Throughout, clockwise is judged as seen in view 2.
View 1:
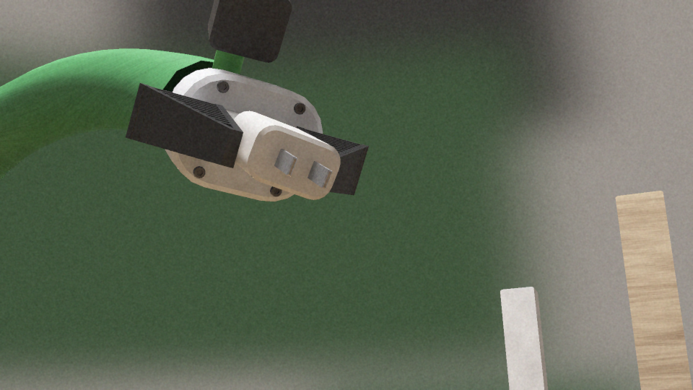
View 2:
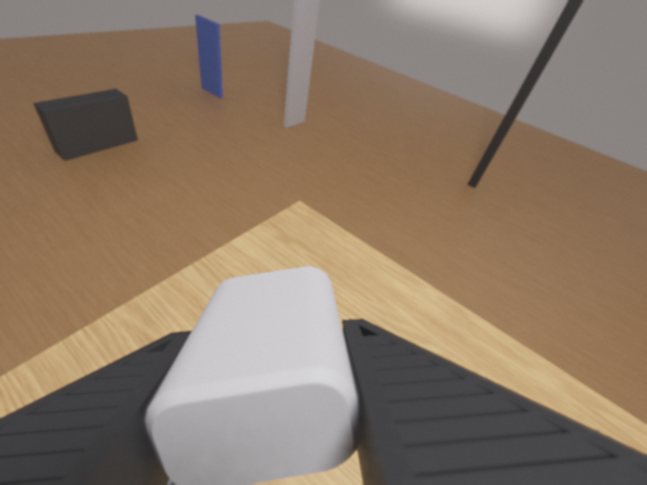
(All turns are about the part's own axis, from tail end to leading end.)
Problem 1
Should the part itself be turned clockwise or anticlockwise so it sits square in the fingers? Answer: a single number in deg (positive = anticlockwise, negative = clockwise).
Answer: -5.5
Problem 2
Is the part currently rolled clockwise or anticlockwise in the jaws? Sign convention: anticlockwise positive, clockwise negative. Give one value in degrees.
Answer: 5.5
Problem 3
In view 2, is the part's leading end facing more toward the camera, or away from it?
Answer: Away
